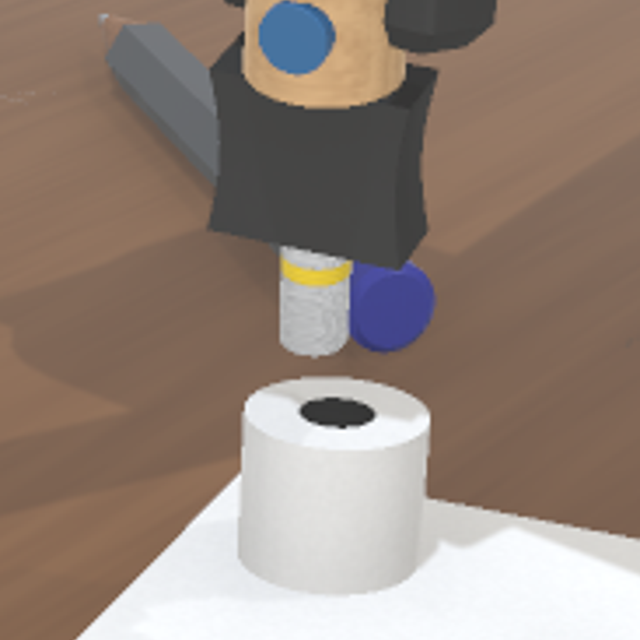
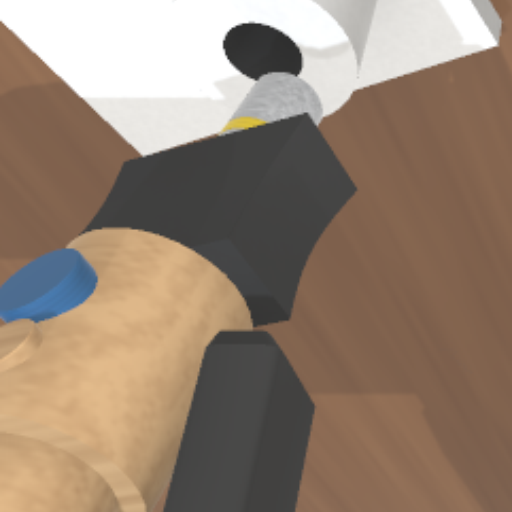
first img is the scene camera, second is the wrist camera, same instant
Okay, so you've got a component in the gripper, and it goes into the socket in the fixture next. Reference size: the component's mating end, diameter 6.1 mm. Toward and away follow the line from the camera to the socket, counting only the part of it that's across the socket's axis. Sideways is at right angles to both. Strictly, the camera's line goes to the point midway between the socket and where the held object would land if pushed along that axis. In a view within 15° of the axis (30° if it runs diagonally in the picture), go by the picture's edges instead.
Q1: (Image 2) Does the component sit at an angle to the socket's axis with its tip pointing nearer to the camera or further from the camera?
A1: further

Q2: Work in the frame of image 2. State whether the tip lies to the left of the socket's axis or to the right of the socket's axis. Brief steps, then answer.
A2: Tip at (289, 101), socket at (263, 54)
Gap along the axis ≈ 6.0 mm
Pushed straight in, it lands at (302, 56)
Its miss has a component of 38.3 px to the right
Scale that way ≈ 12.02 px/mm
Offset = 38.3 / 12.02 = 3.2 mm
=> right

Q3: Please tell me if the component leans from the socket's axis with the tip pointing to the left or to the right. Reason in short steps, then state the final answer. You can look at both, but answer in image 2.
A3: Tip at (289, 101)
30 mm back along its center line: (132, 340)
If it were straight, that would be at (202, 386)
The difference has a component of 80.3 px to the left
At about 15.63 px/mm, that's 80.3 / 15.63 = 5.1 mm
Its back end leans asin(5.1 / 30) = 10° that way, so its tip points to the right
=> right
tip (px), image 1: (313, 338)
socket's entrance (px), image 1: (337, 412)
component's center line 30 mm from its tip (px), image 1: (325, 27)
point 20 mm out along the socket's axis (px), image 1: (351, 196)
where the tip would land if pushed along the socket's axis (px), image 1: (309, 401)

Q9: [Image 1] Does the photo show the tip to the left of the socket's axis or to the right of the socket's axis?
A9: left

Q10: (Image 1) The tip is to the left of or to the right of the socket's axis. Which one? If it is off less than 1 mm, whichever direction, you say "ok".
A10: left
